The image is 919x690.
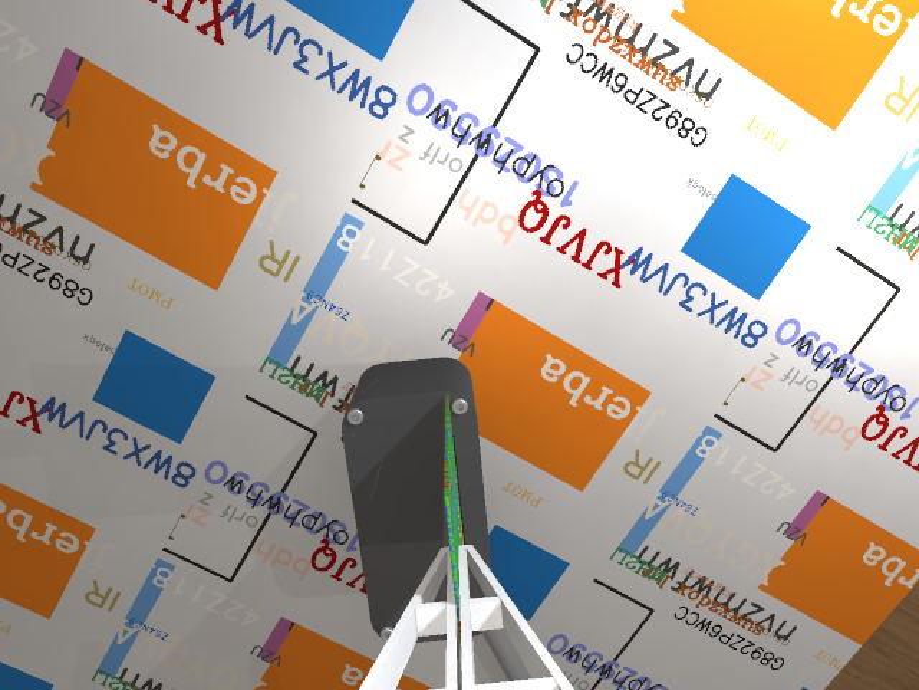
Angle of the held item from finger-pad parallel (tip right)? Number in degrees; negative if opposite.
0

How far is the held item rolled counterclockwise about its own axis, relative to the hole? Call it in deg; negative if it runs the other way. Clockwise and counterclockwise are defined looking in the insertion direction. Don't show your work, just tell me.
0

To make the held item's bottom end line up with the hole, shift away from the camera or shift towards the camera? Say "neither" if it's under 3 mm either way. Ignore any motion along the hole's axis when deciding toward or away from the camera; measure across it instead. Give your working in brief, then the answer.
Tip at [455, 472], hole at [459, 507]
Gap along the axis ≈ 3.7 mm
Pushed straight in, it lands at [454, 467]
Its miss has a component of 40.0 px towards the camera
Scale that way ≈ 2.64 px/mm
Offset = 40.0 / 2.64 = 15.2 mm
Answer: Away

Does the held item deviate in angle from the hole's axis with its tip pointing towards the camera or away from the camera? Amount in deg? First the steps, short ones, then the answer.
Tip at [455, 472]
50 mm back along its center line: [457, 540]
If it were straight, that would be at [458, 557]
The difference has a component of 16.3 px towards the camera
At about 3.39 px/mm, that's 16.3 / 3.39 = 4.8 mm
Its rear end leans asin(4.8 / 50) = 6° that way, so its tip points away from the camera
Answer: 6° away

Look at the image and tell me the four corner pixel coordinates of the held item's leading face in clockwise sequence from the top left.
[446, 399], [448, 398], [463, 543], [461, 543]

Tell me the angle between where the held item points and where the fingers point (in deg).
0
